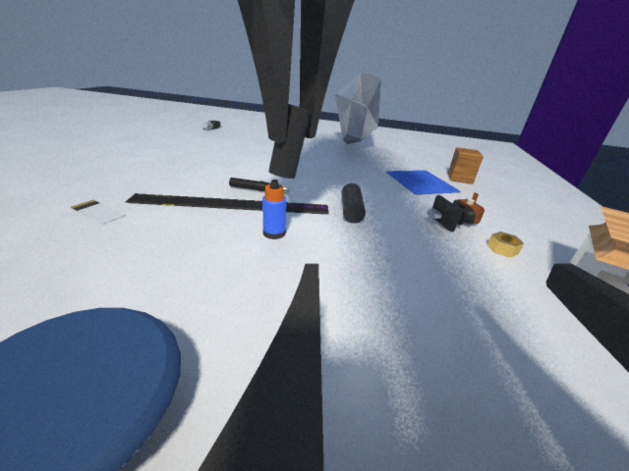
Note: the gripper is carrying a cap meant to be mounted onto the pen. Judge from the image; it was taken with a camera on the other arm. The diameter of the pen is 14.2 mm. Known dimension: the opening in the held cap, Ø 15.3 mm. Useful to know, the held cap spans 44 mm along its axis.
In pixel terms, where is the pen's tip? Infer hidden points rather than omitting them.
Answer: (274, 180)

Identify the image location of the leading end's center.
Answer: (281, 174)

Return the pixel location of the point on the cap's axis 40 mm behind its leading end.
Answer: (295, 114)

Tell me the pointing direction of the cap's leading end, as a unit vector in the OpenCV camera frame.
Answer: [-0.25, 0.91, 0.33]

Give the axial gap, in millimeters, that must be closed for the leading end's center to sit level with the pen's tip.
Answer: 4.3 mm

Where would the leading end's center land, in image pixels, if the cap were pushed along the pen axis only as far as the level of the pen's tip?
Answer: (281, 180)

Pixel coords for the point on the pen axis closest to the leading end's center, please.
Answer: (274, 174)

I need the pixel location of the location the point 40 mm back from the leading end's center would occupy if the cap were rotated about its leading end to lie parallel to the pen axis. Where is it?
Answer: (282, 112)

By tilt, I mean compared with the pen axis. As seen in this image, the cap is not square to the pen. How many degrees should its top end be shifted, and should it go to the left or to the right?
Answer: 11.6 degrees, to the left

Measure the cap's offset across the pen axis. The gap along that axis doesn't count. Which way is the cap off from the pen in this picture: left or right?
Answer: right

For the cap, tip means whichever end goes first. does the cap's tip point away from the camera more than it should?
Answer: no

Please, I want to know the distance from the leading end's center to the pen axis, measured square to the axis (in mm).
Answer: 4.8 mm
